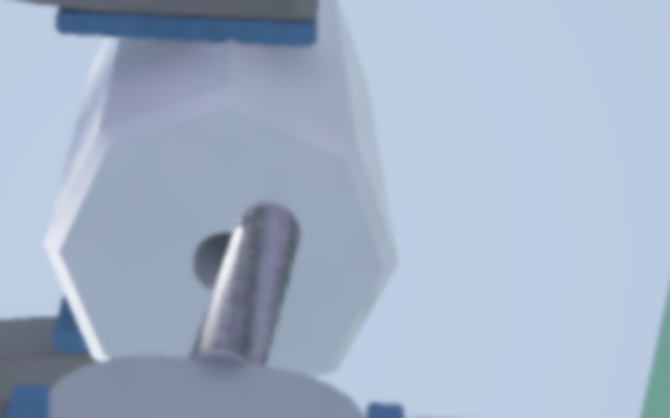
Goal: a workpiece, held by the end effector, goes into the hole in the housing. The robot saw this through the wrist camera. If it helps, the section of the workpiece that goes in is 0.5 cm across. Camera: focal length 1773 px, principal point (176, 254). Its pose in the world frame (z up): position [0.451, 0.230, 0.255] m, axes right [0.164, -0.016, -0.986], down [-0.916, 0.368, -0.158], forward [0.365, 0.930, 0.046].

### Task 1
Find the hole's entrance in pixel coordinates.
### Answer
(226, 263)
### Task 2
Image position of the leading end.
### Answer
(270, 230)
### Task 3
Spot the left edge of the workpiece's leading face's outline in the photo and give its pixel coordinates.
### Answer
(238, 228)
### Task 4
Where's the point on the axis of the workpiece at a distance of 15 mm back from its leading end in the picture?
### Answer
(242, 315)
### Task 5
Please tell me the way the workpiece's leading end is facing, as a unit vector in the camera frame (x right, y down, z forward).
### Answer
[0.17, -0.40, 0.90]
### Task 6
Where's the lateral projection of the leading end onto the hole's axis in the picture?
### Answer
(224, 327)
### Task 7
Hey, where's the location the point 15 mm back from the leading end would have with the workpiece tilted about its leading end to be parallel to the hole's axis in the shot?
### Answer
(271, 319)
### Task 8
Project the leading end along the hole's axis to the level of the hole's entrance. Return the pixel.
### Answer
(269, 172)
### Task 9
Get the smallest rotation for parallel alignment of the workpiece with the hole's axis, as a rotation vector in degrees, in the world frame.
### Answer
[5, -6, 0]
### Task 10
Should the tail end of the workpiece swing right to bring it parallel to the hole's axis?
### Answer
Yes
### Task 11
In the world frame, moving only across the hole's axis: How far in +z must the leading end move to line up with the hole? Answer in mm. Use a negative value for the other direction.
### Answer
+2
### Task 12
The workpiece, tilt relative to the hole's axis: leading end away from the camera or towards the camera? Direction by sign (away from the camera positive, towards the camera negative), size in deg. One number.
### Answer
+0.8
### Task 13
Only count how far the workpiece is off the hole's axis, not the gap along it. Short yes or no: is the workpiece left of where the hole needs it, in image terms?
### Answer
No
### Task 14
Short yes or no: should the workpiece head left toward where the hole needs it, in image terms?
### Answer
Yes
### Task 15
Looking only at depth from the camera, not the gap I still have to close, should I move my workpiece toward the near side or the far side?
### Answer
Toward the far side.
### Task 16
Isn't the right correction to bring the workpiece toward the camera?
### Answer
No
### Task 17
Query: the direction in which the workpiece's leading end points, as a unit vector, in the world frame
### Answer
[0.72, 0.69, -0.07]
